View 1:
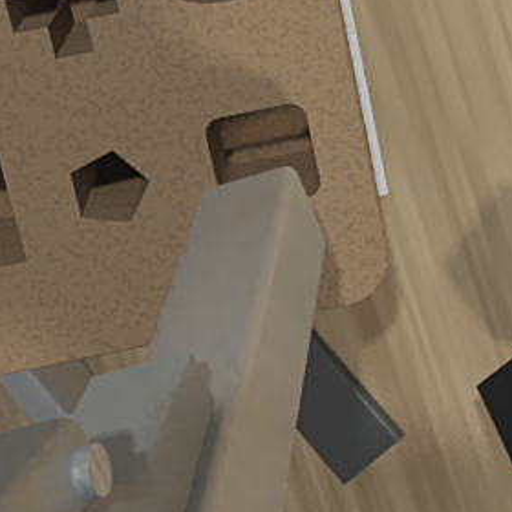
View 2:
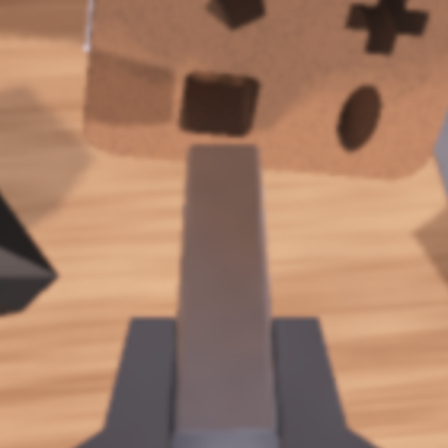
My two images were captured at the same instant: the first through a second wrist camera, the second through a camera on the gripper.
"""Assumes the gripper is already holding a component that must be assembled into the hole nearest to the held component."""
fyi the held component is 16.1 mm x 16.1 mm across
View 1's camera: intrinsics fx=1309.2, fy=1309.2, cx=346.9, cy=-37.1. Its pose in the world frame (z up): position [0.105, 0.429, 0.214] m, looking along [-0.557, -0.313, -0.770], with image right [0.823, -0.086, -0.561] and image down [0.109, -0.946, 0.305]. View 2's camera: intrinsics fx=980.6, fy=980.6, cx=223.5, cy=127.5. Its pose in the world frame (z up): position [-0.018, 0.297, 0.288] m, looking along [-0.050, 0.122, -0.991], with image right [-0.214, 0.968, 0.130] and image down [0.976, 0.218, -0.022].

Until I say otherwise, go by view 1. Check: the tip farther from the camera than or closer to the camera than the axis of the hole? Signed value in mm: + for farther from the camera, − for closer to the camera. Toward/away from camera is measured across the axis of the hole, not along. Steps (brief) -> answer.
View 1: tip at [264, 219], hole at [263, 158]
View 2: tip at [223, 175], hole at [218, 105]
Let g be the gap along the axis, d the offset away from view 1's camera, and s the offset to the right in view 1
s ≈ 0.5 mm
In view 1 it looks 9.7 mm out along the axis: 0.38 g + 0.93 d = 9.7
In view 2 it looks 15.5 mm out along the axis: 0.58 g - 0.35 d + 0.74 s = 15.5
Solving: g = 26.0 mm, d = -0.2 mm
Answer: -0.2

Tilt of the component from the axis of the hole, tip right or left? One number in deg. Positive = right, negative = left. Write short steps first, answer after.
Tip at [264, 219]
50 mm back along its center line: [212, 423]
If it were straight, that would be at [260, 392]
The difference has a component of 47.3 px left
At about 8.13 px/mm, that's 47.3 / 8.13 = 5.8 mm
Its tail end leans asin(5.8 / 50) = 7° that way, so its tip points right
Answer: 7

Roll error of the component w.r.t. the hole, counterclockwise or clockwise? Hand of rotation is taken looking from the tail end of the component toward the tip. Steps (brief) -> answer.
Across its tip, its midline runs from [218, 233] to [311, 206]
Matched to the hole, that would run from [215, 226] to [313, 212]
So it's rolled about 9° counterclockwise
Answer: Counterclockwise

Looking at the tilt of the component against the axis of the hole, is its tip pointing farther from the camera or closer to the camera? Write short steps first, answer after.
If it were straight, the component would be seen about 25° from end-on
It's seen about 31° from end-on
Its tail end leans 31 - 25 = 6° farther from the camera, so its tip points closer to the camera
Answer: Closer

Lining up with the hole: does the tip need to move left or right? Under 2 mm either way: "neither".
neither

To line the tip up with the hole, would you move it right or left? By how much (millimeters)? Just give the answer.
0.5 mm left
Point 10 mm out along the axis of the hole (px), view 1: [262, 180]
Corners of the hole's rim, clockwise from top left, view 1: [202, 120], [303, 100], [323, 194], [223, 214]
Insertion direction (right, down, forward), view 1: [-0.05, -0.23, 0.97]
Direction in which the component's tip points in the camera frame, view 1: [0.07, -0.32, 0.95]
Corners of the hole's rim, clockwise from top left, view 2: [185, 69], [262, 77], [249, 138], [176, 131]
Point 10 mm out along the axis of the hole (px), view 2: [220, 129]
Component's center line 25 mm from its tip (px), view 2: [224, 240]
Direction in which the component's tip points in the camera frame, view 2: [0.00, -0.47, 0.88]
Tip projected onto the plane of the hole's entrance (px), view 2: [218, 106]
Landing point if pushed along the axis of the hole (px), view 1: [266, 157]
